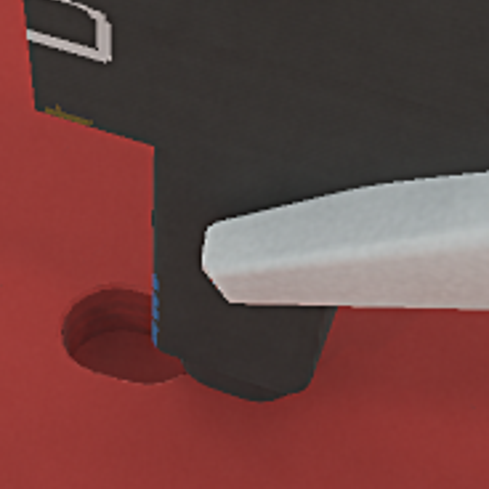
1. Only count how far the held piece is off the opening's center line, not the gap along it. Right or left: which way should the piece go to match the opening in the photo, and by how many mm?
Left, 12 mm

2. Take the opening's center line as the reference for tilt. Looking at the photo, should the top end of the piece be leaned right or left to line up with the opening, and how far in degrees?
Left, 3°

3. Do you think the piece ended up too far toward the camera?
Yes

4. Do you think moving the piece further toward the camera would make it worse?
Yes

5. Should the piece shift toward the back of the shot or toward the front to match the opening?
Toward the back

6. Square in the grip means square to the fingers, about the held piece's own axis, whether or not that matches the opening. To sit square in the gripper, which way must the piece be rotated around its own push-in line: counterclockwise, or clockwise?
It must be rotated counterclockwise, by 12 degrees.

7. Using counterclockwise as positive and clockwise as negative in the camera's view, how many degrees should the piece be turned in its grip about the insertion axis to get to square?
+12°

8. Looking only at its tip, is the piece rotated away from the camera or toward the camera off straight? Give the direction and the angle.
Away from the camera, 7°

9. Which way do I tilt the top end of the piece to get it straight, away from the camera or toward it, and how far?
Away from the camera, 7 degrees
